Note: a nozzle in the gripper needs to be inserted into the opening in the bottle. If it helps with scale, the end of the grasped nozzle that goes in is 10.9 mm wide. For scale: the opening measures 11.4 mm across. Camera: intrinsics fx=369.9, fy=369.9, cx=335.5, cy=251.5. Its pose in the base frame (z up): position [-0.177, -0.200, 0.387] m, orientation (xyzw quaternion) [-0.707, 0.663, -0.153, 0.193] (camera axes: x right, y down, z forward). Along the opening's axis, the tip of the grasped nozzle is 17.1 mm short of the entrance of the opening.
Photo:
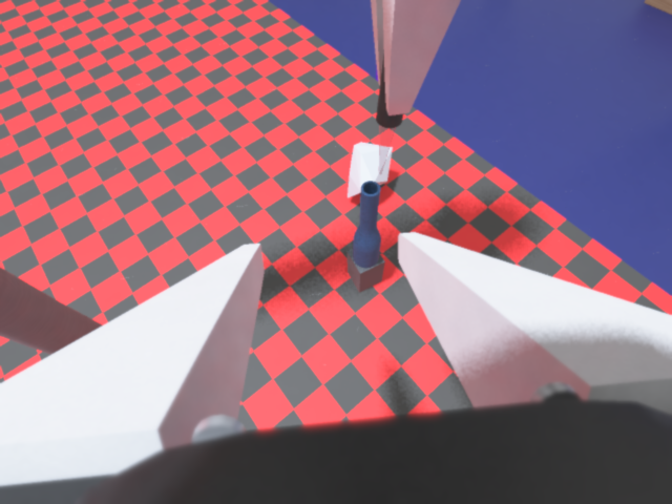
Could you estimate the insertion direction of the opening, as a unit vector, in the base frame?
[0.00, 0.00, -1.00]

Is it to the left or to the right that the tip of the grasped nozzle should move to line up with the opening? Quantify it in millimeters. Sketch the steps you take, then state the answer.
Bottom at (380, 173), opening at (370, 188)
Gap along the axis ≈ 17.1 mm
Pushed straight in, it lands at (378, 188)
Its miss has a component of 8.0 px to the right
Scale that way ≈ 1.32 px/mm
Offset = 8.0 / 1.32 = 6.1 mm
Final answer: Left, 6.1 mm

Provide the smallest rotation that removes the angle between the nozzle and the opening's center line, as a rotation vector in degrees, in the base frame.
[-3, -1, 0]

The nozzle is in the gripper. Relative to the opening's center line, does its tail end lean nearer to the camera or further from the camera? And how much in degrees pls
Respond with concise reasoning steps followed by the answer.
Bottom at (380, 173)
30 mm back along its center line: (385, 142)
If it were straight, that would be at (383, 142)
The difference has a component of 0.5 px further from the camera
At about 1.14 px/mm, that's 0.5 / 1.14 = 0.4 mm
Its tail end leans asin(0.4 / 30) = 1° that way, so its bottom points nearer to the camera
Final answer: Further, 1°
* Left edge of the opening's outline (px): (363, 187)
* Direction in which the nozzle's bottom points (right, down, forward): [-0.01, 0.48, 0.88]
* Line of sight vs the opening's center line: 38°
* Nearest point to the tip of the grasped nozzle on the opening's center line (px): (371, 173)
